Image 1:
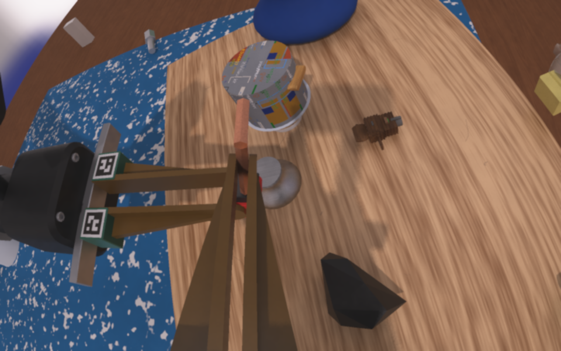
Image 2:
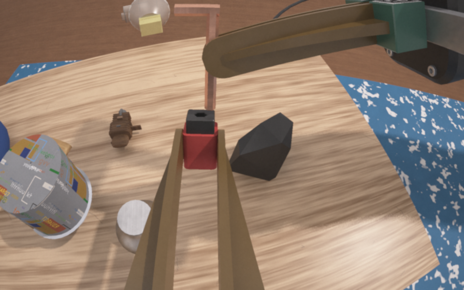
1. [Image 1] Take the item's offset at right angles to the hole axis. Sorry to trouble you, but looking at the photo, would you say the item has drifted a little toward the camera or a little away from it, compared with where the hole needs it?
toward
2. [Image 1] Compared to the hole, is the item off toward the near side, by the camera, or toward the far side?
Toward the near side, 4 mm.
